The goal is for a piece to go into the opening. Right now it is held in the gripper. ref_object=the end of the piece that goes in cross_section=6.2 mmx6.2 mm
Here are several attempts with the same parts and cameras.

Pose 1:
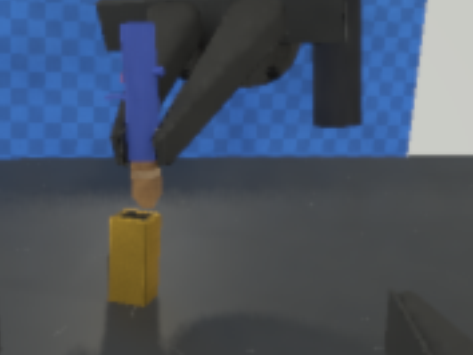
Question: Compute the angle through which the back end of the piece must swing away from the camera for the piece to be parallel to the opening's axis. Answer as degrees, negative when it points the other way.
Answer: -2
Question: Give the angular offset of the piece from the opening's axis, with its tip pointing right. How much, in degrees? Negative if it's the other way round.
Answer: +6
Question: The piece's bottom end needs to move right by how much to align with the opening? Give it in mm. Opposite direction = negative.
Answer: -3.3
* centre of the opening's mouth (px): (136, 215)
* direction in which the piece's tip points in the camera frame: [0.05, 0.97, 0.23]
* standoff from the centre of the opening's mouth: 2.5 mm

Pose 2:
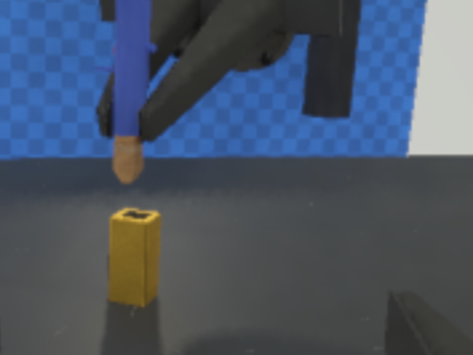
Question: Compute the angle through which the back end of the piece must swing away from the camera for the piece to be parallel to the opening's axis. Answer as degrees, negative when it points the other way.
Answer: 0
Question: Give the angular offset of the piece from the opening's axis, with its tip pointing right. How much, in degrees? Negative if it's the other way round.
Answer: 0
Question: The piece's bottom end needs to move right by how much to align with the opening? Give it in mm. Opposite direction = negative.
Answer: +2.7
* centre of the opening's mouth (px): (136, 215)
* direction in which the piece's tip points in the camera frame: [-0.06, 0.97, 0.25]
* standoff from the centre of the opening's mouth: 8.7 mm

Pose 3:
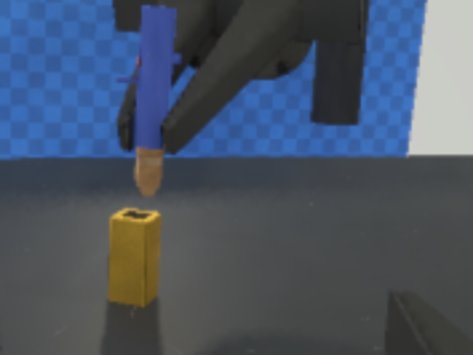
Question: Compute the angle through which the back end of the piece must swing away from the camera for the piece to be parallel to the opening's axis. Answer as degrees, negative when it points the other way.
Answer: +1
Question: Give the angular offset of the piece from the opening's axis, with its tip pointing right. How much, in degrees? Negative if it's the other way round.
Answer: -1
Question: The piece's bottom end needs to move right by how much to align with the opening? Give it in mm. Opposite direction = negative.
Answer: -2.7
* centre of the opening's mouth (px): (136, 215)
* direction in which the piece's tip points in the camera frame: [-0.08, 0.96, 0.27]
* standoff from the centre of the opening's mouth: 6.6 mm

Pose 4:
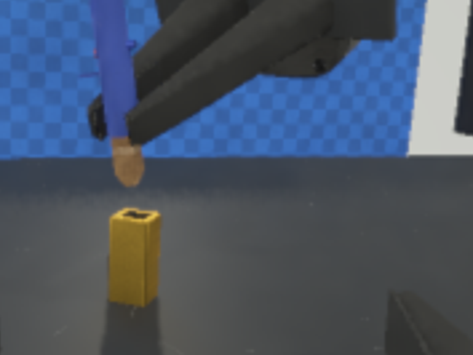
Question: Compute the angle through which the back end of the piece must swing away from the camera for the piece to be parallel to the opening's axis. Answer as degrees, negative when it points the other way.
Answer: -5
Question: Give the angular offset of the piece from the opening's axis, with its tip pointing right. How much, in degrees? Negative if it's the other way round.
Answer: +10
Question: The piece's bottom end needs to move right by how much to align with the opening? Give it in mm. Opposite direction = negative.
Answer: +1.5
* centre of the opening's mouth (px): (136, 215)
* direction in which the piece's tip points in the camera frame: [0.12, 0.98, 0.19]
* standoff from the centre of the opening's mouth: 9.2 mm

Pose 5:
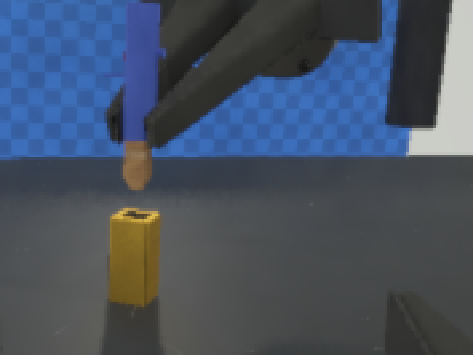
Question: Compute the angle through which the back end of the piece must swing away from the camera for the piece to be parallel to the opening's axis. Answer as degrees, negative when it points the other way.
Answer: -3
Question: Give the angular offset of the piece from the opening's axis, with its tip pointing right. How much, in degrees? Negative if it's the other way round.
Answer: 0
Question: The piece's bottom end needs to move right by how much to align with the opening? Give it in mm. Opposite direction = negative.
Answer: 0.0
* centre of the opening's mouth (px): (136, 215)
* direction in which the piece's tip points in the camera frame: [-0.05, 0.98, 0.20]
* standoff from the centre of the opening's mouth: 7.4 mm

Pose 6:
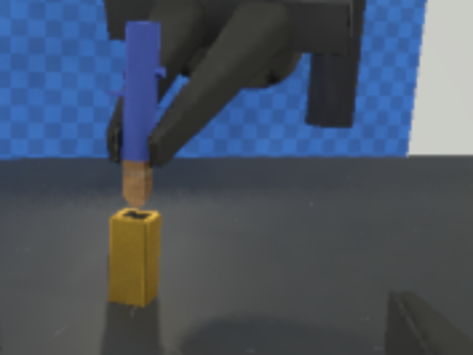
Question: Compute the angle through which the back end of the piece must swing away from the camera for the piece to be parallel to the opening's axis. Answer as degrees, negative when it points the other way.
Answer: 0
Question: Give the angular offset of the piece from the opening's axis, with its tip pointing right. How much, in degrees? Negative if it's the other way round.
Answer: 0
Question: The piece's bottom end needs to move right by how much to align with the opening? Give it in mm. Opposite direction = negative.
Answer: 0.0
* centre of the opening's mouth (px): (136, 215)
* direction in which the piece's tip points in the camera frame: [-0.06, 0.97, 0.25]
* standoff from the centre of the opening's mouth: 2.6 mm

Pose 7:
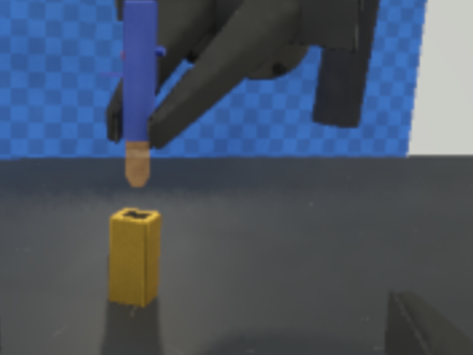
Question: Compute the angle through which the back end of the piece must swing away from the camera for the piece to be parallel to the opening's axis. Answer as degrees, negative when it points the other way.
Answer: +3
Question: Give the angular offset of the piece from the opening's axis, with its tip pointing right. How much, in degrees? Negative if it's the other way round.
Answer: +1
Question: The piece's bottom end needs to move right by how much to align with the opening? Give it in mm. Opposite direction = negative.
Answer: -0.1
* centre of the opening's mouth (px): (136, 215)
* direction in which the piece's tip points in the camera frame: [-0.04, 0.95, 0.30]
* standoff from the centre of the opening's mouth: 8.0 mm

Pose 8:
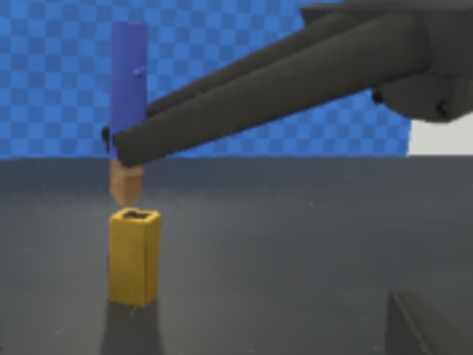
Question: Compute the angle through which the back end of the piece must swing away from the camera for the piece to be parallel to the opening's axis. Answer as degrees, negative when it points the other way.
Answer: 0
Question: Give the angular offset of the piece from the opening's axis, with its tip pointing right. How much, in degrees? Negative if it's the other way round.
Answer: 0
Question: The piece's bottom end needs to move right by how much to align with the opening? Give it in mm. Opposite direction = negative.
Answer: +3.1
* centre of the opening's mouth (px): (136, 215)
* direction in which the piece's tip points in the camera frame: [-0.05, 0.97, 0.26]
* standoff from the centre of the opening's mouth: 2.5 mm
